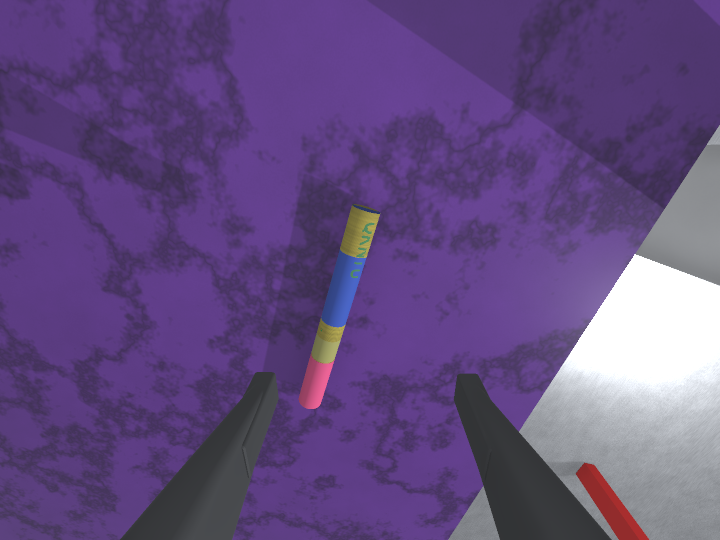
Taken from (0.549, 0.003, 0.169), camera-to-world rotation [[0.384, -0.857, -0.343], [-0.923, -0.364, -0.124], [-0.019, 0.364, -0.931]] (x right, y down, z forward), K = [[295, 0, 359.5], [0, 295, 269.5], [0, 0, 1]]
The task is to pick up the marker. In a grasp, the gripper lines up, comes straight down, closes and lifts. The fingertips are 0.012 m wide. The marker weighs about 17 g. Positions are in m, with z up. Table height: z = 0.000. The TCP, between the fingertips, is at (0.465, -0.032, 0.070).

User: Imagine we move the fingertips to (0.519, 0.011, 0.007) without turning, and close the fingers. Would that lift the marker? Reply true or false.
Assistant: true
